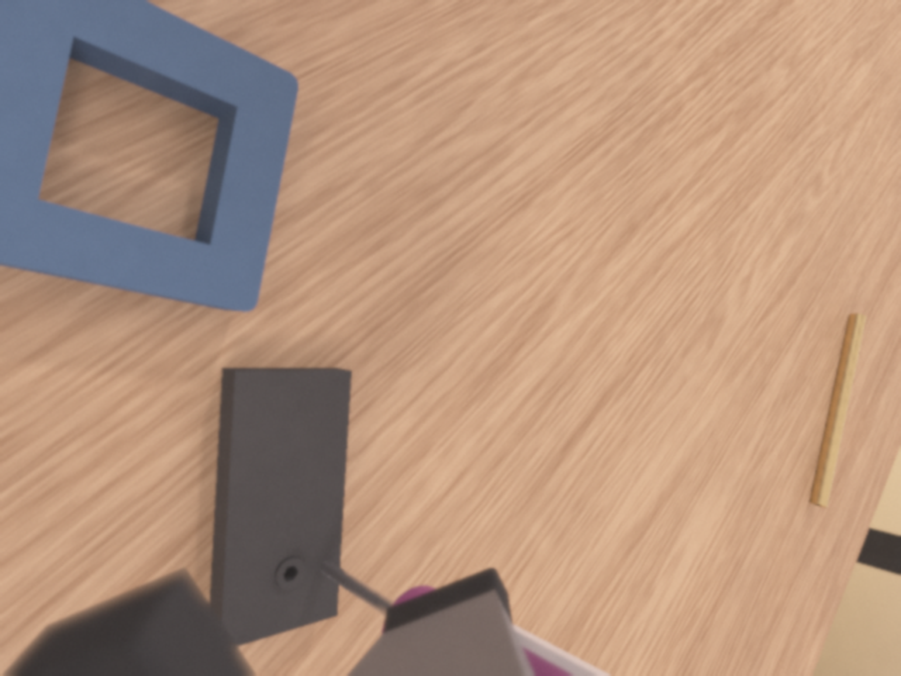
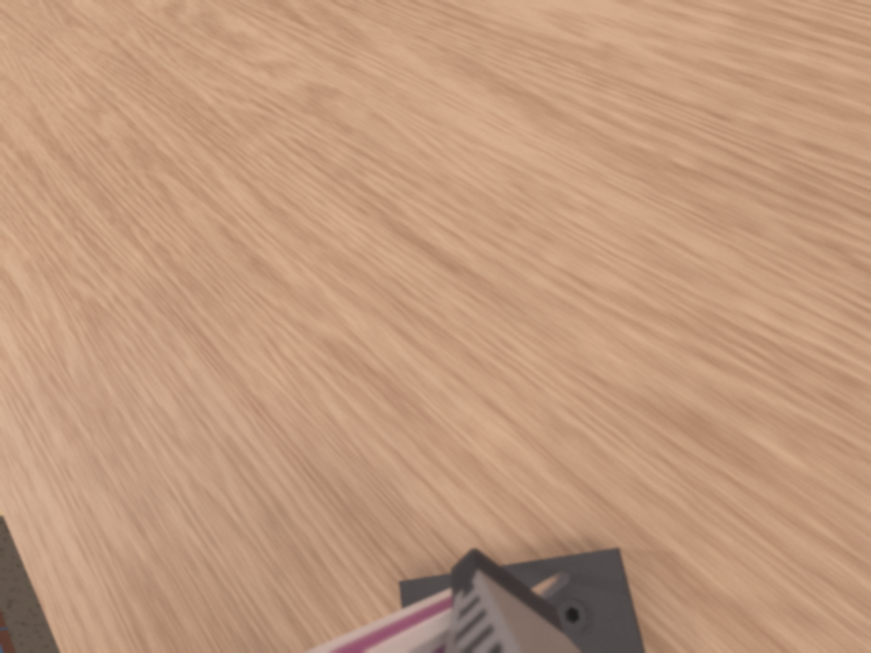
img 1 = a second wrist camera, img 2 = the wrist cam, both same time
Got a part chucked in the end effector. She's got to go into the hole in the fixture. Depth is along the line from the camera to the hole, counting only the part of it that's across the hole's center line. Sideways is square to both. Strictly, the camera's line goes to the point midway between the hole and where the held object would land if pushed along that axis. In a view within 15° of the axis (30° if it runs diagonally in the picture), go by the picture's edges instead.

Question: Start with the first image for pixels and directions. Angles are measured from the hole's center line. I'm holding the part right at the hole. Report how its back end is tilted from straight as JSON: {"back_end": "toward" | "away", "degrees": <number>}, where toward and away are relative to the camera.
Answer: {"back_end": "toward", "degrees": 9}
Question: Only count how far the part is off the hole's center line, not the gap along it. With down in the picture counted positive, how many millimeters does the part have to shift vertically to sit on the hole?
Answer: 6 mm
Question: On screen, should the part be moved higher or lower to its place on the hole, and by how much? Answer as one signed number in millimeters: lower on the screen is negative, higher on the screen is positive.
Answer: -6 mm
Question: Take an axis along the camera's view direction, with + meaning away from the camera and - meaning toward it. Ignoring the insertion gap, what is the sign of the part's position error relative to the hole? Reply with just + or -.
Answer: +
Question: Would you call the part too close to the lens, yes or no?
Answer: No
